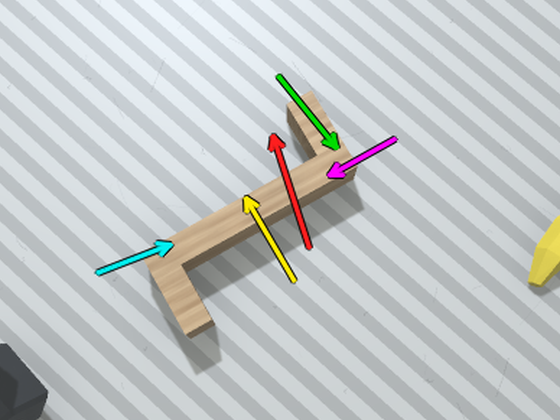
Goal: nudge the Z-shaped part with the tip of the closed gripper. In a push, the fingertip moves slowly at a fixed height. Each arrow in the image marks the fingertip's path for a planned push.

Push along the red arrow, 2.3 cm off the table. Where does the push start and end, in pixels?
From (309, 247) to (273, 136)

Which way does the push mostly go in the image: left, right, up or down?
up

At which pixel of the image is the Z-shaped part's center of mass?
(250, 215)

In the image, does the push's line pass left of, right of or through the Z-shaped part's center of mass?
Right of it

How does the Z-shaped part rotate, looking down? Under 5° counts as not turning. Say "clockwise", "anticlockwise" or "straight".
anticlockwise
